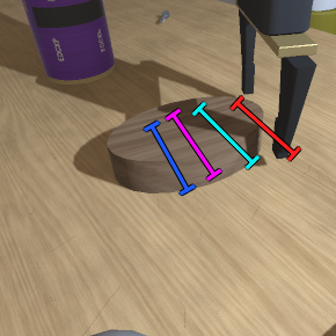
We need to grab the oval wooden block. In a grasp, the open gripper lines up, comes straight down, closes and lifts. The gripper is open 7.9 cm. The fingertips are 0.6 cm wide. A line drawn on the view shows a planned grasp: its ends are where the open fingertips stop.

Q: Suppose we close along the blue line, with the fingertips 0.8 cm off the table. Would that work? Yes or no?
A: Yes
